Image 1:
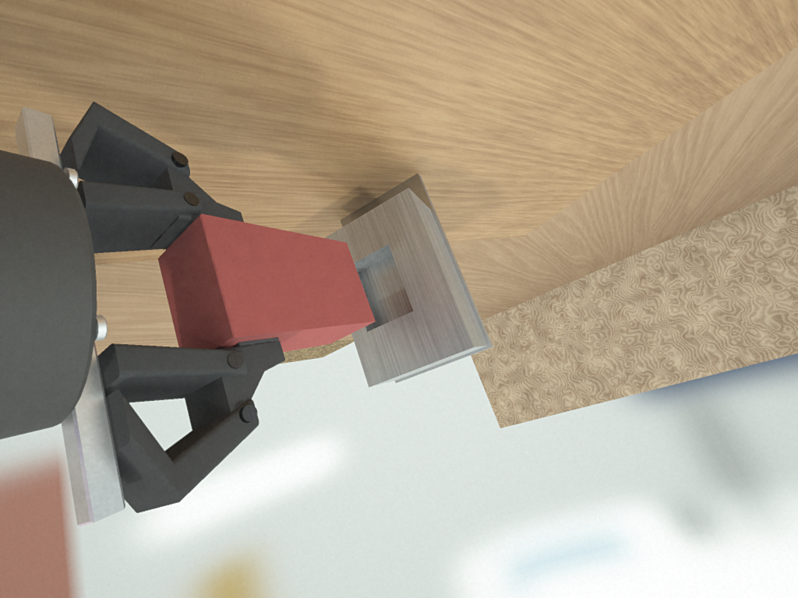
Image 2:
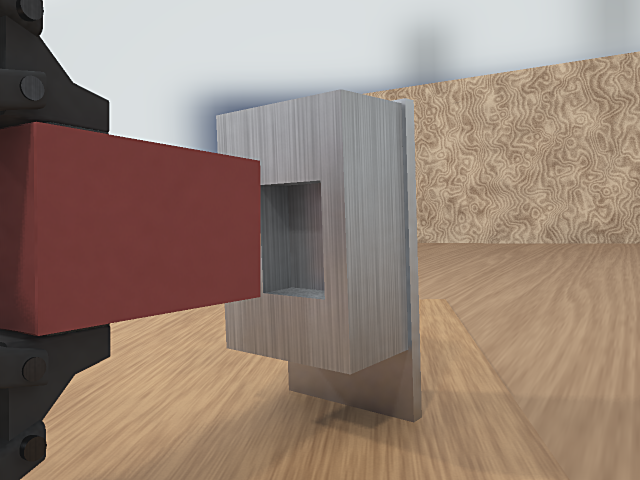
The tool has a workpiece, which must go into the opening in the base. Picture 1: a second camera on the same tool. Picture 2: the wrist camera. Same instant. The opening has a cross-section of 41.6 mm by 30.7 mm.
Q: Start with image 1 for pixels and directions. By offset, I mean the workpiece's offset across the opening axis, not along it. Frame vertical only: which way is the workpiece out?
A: Toward the bottom
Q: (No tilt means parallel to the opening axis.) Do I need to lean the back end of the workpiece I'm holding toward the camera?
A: Yes.
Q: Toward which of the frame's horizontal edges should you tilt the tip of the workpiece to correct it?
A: Toward the bottom edge
